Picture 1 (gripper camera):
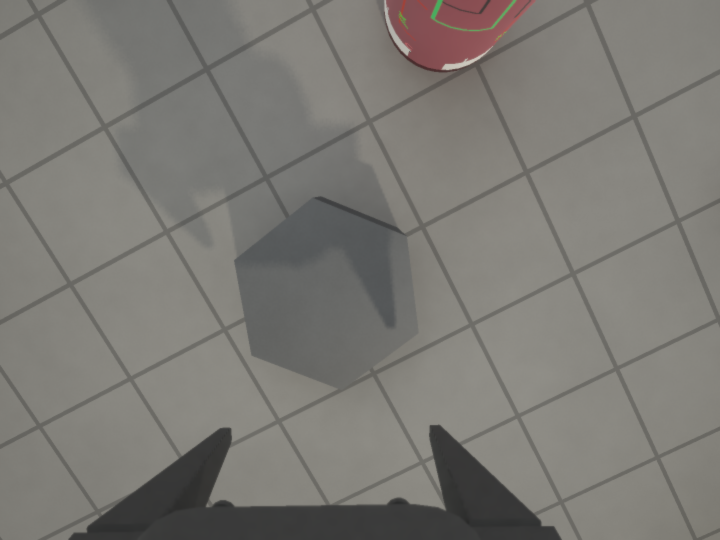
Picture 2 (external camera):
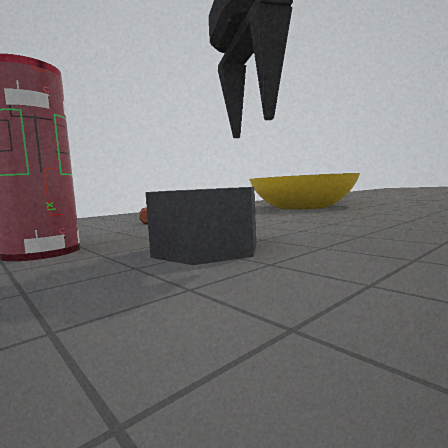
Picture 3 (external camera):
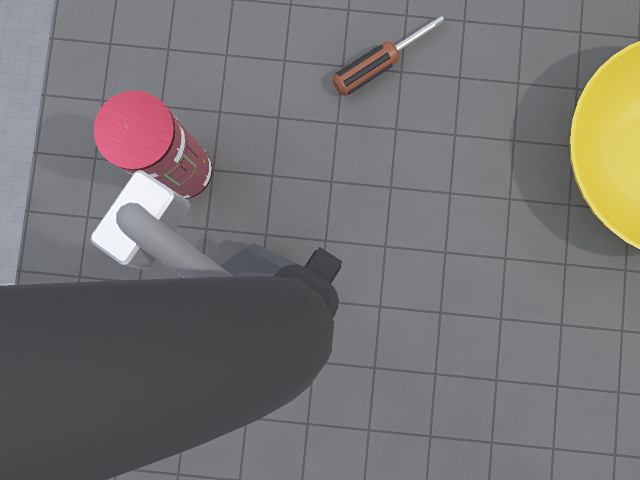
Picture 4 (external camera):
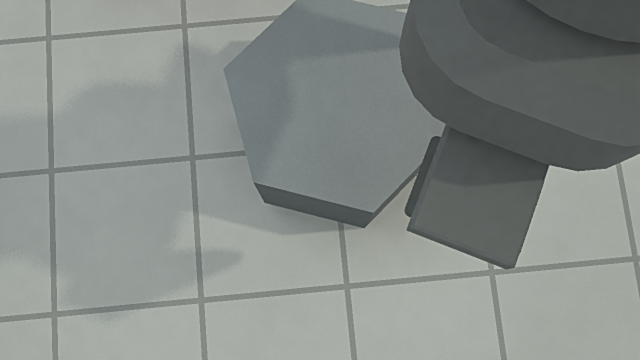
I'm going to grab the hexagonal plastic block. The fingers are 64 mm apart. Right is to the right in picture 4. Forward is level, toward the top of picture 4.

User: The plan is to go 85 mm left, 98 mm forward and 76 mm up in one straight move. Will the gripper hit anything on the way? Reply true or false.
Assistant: false
